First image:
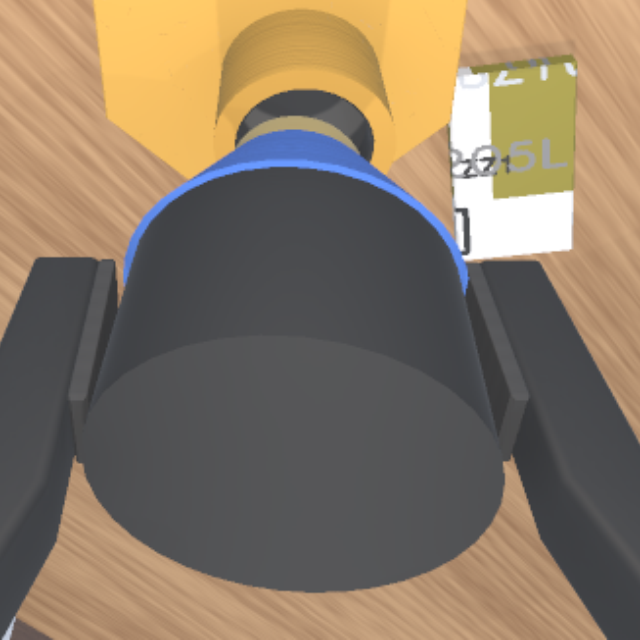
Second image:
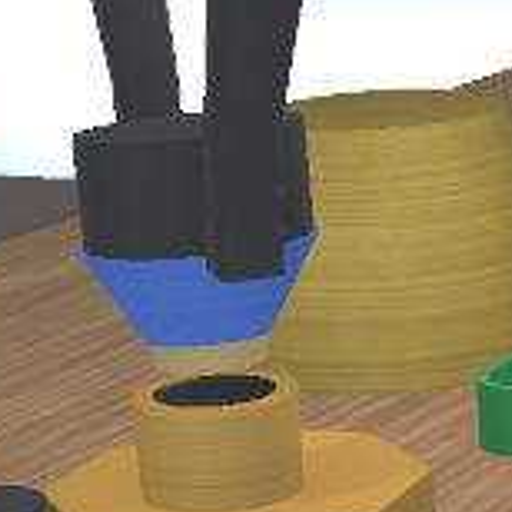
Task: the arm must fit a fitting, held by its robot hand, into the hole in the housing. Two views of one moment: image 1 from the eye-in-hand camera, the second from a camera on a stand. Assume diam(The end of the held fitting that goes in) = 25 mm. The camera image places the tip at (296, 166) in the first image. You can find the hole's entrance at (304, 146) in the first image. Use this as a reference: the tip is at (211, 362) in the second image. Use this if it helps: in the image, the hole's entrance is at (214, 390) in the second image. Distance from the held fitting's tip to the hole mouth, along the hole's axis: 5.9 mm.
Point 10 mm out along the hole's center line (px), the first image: (306, 184)
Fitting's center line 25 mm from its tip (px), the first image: (293, 283)
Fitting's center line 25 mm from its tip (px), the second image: (199, 248)
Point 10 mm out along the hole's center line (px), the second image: (211, 346)
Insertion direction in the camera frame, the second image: [0.07, 0.94, 0.33]
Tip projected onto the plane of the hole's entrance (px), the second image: (213, 388)
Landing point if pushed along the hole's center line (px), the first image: (295, 145)

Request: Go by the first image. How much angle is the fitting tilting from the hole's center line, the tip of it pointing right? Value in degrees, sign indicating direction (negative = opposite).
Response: 3

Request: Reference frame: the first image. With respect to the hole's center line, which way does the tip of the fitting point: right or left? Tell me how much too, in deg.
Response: 3° right
